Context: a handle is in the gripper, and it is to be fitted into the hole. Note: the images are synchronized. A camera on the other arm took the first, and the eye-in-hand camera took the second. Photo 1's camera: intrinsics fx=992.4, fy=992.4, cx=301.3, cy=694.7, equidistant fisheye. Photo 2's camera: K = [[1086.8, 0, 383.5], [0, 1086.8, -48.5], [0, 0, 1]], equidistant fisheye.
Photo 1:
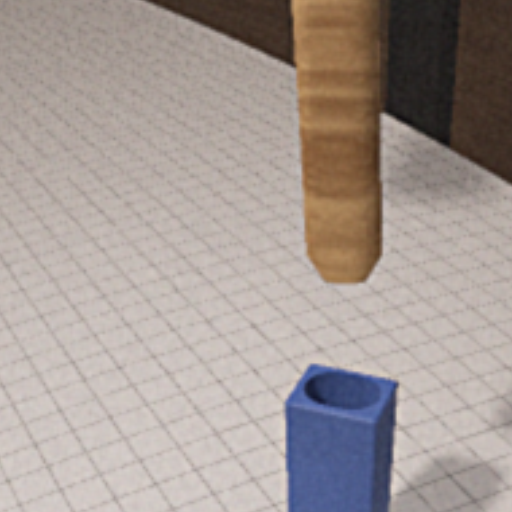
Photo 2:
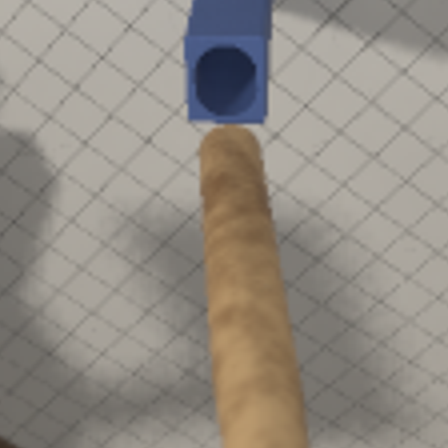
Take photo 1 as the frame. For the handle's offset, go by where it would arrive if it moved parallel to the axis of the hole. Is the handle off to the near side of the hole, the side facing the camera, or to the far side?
far
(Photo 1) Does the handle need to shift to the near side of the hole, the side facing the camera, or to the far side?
near
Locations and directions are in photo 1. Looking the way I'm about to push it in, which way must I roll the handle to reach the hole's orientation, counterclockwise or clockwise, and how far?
Clockwise, 7°.
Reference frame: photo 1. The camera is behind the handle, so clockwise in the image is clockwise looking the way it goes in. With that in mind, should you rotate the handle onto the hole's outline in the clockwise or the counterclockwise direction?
Rotate it in the clockwise direction.
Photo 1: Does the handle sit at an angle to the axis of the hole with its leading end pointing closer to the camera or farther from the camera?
Closer
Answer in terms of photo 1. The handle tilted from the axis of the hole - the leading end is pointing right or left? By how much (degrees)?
3° right
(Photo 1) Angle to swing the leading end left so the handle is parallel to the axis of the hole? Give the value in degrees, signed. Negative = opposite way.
3
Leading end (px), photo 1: (345, 277)
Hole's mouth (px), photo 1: (342, 390)
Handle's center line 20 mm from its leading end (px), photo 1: (340, 149)
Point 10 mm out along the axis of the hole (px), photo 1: (343, 337)
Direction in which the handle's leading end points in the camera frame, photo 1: [0.05, 0.70, 0.71]
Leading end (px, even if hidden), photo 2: (230, 147)
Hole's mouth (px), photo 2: (225, 81)
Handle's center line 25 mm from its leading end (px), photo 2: (240, 246)
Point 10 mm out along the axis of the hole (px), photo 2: (221, 115)
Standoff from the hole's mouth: 20 mm
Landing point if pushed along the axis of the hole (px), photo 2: (237, 79)
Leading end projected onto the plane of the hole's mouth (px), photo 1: (342, 384)
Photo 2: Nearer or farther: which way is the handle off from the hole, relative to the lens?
Nearer
